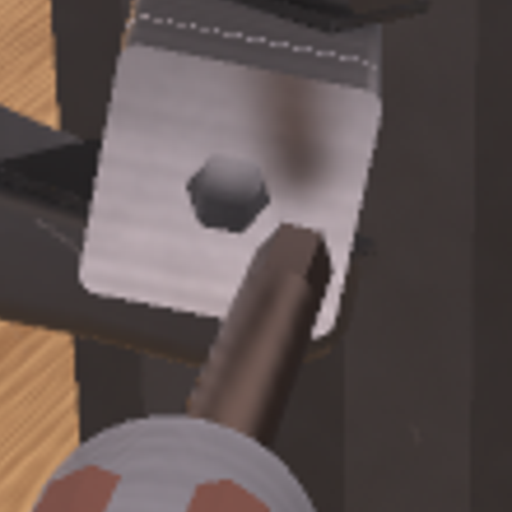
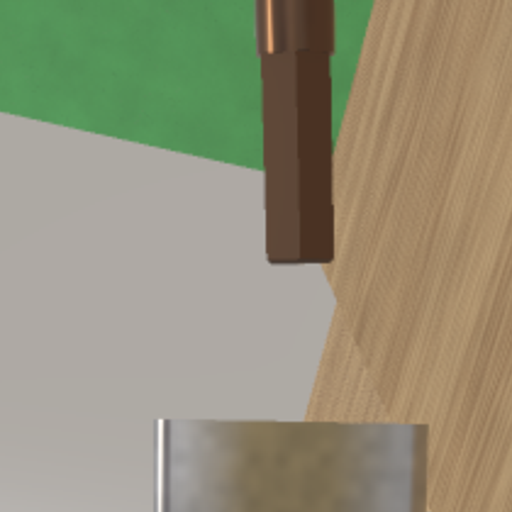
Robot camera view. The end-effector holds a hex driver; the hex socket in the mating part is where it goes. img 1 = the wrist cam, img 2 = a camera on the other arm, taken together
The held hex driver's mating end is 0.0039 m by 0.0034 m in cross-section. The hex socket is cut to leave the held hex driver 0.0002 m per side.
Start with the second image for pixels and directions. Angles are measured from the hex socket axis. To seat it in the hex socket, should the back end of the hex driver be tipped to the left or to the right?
right
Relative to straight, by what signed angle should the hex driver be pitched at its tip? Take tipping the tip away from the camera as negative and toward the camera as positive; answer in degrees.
+5°
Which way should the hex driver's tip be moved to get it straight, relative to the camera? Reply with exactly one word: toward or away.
toward
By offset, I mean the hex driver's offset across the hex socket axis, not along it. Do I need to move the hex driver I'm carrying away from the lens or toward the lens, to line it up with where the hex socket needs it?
I need to move it toward the lens.
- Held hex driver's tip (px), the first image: (295, 260)
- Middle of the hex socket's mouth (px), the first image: (228, 193)
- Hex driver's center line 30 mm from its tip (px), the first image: (227, 431)
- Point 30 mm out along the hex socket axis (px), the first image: (202, 386)
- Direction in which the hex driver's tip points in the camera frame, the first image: [0.15, -0.45, 0.88]
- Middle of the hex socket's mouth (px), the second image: (291, 421)
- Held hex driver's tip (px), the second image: (300, 263)
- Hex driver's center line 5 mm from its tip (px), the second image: (298, 161)
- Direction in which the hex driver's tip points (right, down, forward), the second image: [0.02, 0.97, 0.25]
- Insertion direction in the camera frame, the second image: [-0.02, 0.99, 0.16]
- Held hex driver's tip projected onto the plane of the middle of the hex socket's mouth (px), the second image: (297, 422)
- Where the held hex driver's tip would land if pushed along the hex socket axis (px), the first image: (298, 214)
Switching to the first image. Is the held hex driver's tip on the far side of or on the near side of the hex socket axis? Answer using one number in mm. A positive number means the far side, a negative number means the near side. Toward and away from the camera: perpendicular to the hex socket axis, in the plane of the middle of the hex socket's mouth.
1
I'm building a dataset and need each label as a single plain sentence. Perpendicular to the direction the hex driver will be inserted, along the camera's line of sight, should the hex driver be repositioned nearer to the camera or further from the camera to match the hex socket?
It should be repositioned nearer to the camera.
